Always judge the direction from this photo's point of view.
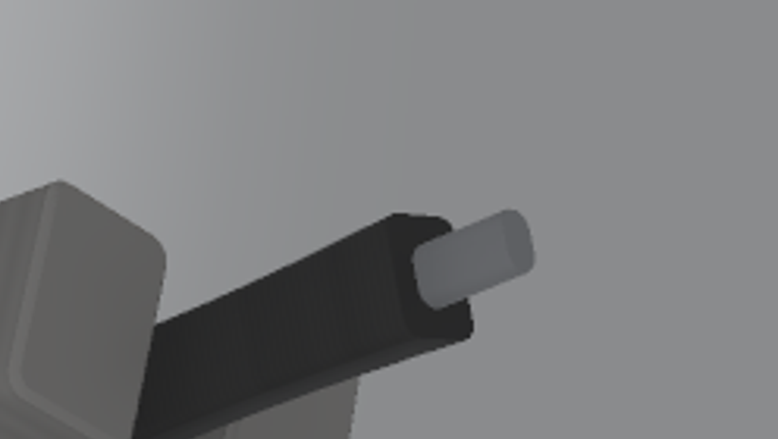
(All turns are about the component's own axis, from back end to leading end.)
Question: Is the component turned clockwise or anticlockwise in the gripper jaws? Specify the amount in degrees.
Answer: 24 degrees anticlockwise
